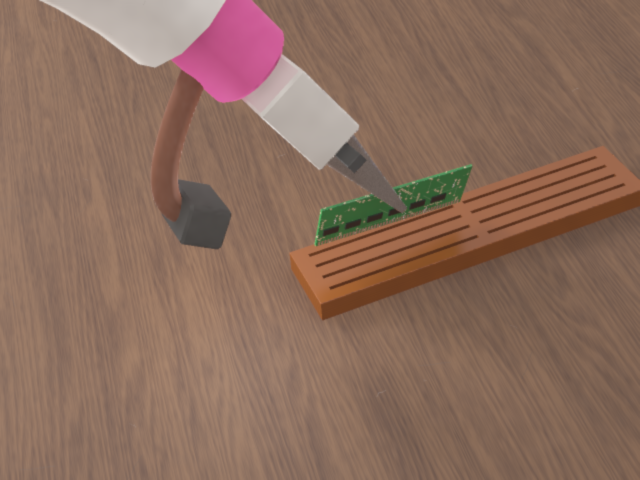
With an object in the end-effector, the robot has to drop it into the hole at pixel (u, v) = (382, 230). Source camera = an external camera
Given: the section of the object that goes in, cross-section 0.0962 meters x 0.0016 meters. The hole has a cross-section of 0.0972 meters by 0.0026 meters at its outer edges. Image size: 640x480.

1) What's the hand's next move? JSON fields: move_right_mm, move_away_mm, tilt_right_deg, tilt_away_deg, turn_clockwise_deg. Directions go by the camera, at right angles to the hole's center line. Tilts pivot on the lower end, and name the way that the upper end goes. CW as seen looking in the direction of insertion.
{"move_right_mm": -3.9, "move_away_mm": 10.5, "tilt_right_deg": -10, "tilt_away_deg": 11, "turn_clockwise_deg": 1}
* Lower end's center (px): (388, 223)
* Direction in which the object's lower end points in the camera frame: [-0.10, 0.57, 0.81]
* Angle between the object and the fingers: 46°
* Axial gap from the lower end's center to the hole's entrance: 15.4 mm
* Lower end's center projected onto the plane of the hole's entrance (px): (389, 242)
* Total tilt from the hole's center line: 15°
